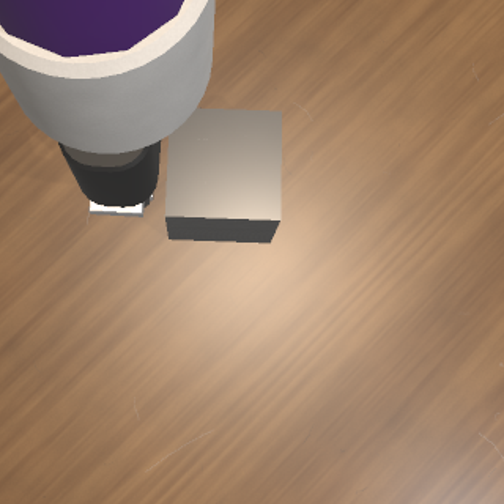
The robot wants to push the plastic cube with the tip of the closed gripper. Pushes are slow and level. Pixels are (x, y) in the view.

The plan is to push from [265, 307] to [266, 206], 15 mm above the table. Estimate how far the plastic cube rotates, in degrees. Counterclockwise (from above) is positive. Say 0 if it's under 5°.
37
